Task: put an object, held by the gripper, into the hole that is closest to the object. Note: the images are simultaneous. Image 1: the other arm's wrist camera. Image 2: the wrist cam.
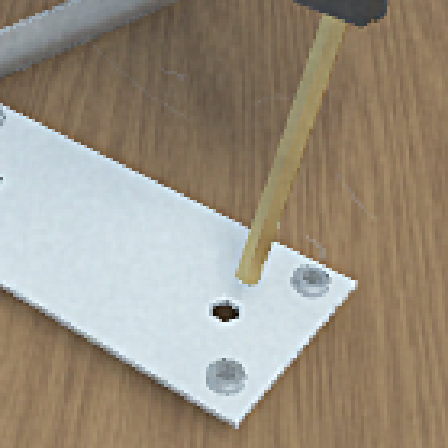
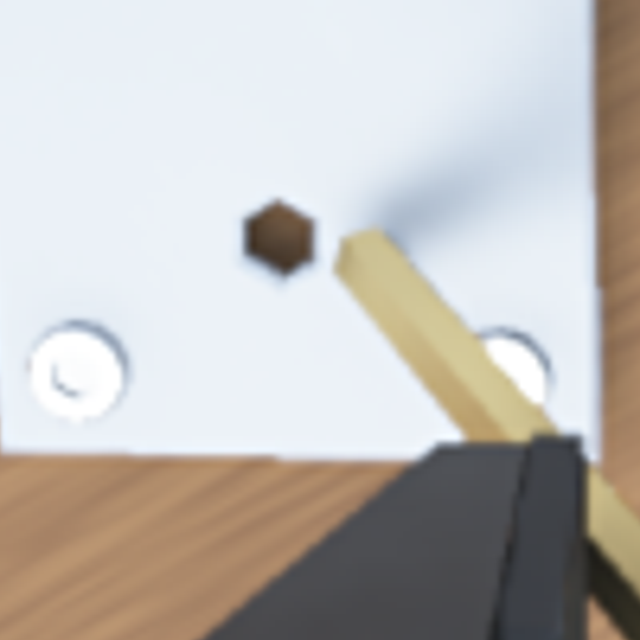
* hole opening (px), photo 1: [225, 308]
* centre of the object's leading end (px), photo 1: [246, 279]
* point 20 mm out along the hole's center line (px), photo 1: [234, 216]
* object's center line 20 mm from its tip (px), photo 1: [284, 169]
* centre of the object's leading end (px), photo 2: [365, 259]
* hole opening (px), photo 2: [278, 241]
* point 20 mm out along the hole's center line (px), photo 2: [201, 342]
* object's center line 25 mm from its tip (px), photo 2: [476, 391]
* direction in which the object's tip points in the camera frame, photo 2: [-0.33, -0.30, 0.90]
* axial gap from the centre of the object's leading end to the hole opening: 2.3 mm
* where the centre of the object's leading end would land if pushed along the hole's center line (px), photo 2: [372, 249]
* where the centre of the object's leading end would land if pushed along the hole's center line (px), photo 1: [245, 289]
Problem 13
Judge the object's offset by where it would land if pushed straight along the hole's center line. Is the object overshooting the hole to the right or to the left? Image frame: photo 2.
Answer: right
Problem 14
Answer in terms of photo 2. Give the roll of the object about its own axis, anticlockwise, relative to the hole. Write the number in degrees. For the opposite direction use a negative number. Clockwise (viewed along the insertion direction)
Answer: -18
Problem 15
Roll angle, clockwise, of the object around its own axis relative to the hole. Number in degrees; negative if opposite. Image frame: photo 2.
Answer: 18
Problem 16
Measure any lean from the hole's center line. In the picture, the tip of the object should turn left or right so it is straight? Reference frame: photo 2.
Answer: right
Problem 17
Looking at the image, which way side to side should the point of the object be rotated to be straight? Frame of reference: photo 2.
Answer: Right
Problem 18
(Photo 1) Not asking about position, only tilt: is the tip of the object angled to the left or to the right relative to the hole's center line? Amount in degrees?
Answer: 11 degrees left
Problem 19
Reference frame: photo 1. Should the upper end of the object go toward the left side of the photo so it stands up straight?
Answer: Yes
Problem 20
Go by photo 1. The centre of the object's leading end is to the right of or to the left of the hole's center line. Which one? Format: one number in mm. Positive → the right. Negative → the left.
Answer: 2.9
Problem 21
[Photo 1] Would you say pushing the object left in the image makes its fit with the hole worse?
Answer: No
